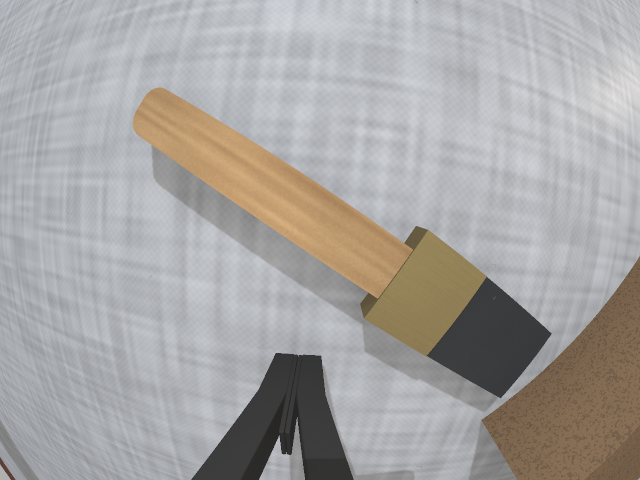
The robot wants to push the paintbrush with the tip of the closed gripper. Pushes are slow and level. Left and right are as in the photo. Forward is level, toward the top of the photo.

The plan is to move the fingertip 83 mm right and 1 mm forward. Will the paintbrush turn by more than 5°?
Yes

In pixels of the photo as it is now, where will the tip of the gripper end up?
(508, 352)

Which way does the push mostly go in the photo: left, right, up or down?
right

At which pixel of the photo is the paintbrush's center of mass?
(381, 262)

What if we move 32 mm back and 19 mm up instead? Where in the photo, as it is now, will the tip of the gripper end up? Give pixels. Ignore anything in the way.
(296, 463)
